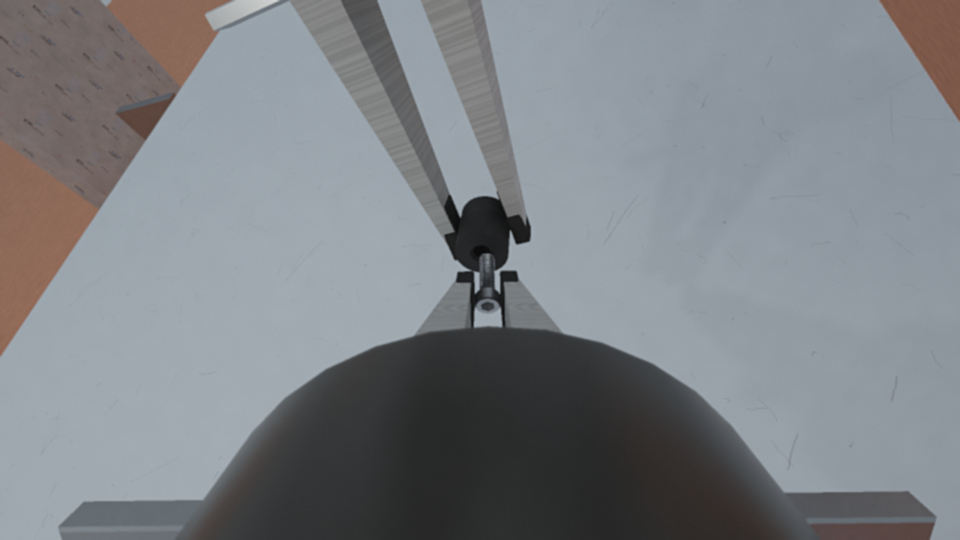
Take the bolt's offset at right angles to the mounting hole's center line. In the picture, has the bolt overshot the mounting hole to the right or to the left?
It has overshot to the right.

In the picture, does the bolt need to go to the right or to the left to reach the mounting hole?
It needs to go to the left.

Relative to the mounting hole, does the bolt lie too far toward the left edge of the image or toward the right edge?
It lies too far toward the right edge.

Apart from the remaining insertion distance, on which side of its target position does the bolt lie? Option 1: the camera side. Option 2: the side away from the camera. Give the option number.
2

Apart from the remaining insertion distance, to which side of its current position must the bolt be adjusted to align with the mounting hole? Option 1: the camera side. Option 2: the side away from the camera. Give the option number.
1

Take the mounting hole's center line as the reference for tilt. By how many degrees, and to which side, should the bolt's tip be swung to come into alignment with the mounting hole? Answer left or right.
5 degrees, right
